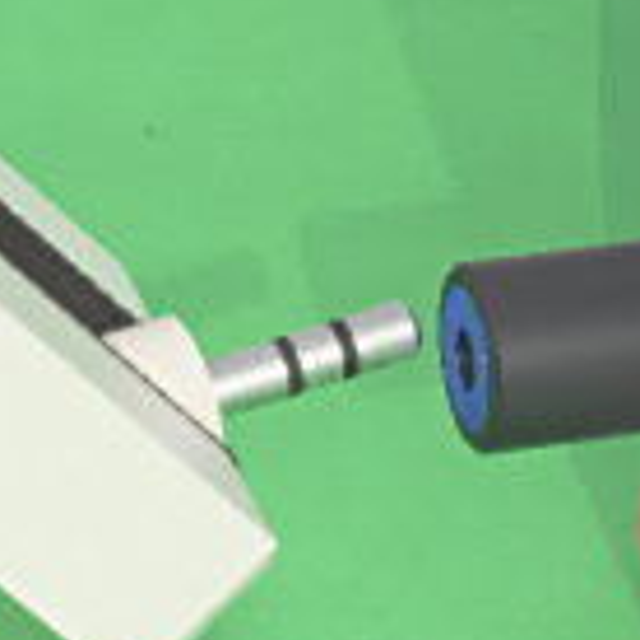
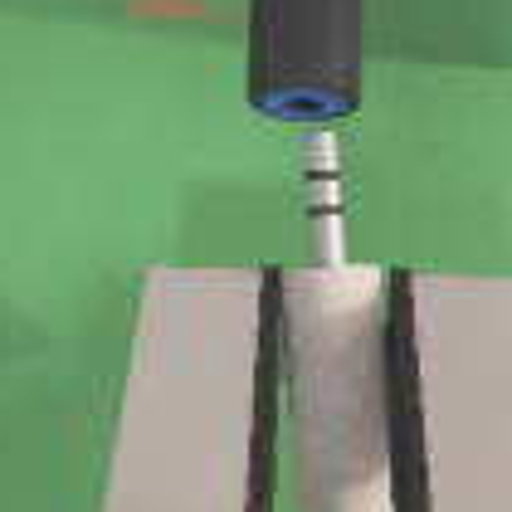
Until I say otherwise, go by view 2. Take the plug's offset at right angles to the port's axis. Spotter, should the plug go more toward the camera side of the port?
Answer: No
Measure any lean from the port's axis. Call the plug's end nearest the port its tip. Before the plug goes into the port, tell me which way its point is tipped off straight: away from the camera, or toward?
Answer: Toward
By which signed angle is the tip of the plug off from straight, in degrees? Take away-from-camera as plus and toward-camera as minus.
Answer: -8°
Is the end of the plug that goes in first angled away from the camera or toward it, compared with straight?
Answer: toward
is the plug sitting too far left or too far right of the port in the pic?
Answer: too far right
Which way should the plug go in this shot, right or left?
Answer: It should go left.
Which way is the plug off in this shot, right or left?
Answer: It's off to the right.
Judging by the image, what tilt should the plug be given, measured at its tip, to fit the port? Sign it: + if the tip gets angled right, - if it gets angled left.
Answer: 6°
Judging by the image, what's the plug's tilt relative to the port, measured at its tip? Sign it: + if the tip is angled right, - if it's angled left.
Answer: -6°
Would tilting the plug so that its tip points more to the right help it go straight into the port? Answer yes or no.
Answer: yes
